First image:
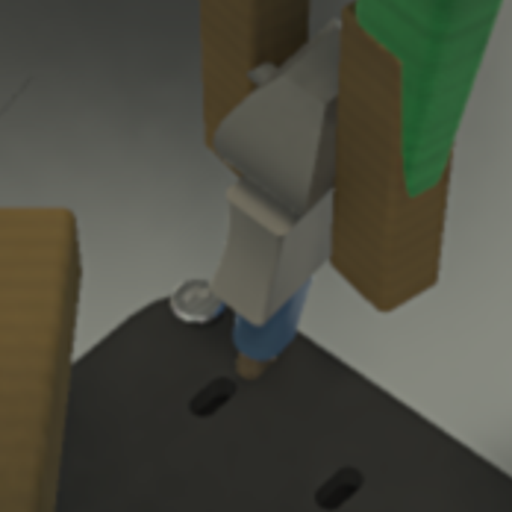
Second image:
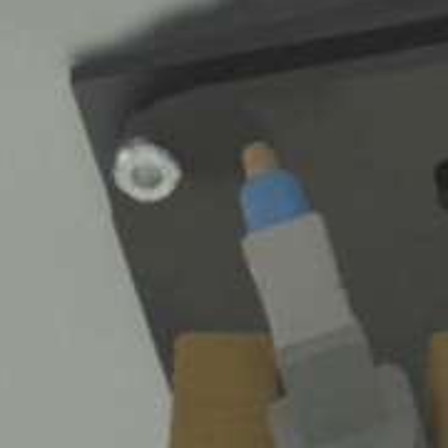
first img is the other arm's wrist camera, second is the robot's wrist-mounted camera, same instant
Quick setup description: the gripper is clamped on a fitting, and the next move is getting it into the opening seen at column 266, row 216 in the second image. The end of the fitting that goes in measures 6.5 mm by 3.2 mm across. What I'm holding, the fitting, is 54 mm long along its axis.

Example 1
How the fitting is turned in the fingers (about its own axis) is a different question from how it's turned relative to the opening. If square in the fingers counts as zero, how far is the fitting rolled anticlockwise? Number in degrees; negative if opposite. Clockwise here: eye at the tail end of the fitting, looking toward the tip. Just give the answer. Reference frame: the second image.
14.7
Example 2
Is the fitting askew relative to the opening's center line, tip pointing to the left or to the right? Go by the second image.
Left
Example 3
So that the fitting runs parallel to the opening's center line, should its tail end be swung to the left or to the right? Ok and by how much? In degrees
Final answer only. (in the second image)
10.5° left
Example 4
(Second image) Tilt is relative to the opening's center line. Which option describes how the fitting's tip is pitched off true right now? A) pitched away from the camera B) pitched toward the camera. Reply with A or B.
A
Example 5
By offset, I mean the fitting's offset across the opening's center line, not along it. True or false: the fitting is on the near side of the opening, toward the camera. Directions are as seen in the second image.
True
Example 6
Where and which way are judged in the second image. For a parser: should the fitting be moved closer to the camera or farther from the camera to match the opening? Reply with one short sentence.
It should be moved farther from the camera.
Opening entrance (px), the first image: (212, 396)
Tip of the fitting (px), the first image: (258, 359)
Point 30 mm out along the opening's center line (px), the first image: (204, 224)
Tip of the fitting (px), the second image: (261, 168)
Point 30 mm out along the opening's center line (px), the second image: (265, 414)
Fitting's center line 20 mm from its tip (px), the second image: (300, 286)
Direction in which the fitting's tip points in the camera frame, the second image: [-0.18, -0.69, 0.70]
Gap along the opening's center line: 1.3 mm
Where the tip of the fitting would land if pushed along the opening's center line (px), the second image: (261, 160)
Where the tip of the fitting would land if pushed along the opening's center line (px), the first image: (258, 366)
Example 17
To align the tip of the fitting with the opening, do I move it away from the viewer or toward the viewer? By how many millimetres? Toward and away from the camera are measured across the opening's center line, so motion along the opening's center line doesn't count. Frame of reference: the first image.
4.3 mm toward
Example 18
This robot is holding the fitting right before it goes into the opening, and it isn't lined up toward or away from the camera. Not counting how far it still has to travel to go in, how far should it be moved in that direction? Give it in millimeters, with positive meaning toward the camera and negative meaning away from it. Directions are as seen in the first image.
+4.3 mm
